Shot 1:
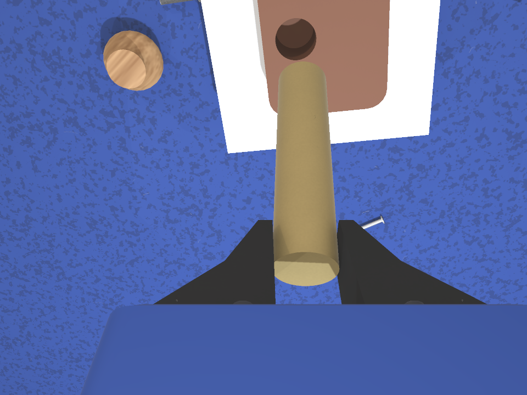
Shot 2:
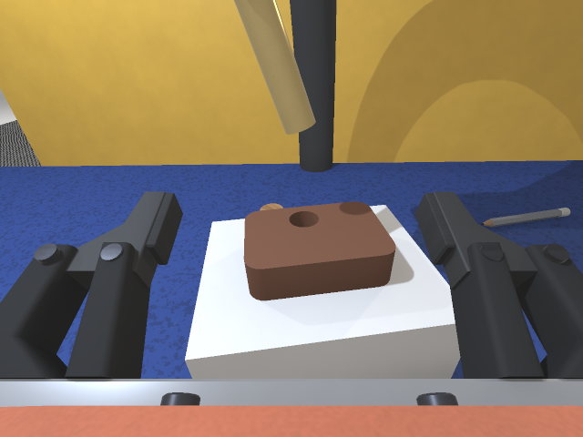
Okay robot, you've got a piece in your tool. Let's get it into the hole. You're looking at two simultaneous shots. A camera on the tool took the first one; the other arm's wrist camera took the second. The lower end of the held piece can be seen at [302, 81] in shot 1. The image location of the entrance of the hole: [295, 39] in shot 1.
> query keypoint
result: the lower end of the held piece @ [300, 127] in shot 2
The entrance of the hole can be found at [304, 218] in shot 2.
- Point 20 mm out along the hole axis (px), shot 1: [297, 49]
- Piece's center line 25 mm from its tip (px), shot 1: [302, 120]
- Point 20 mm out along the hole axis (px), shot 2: [303, 195]
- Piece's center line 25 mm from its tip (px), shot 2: [286, 87]
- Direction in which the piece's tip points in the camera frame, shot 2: [0.35, 0.80, 0.49]
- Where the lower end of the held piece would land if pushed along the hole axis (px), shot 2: [302, 219]
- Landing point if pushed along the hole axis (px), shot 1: [296, 41]
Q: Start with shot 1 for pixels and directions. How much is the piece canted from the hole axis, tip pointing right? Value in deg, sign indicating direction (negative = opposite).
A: 1
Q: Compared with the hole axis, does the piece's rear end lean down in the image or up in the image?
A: Down
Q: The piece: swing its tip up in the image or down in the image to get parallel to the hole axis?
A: Down
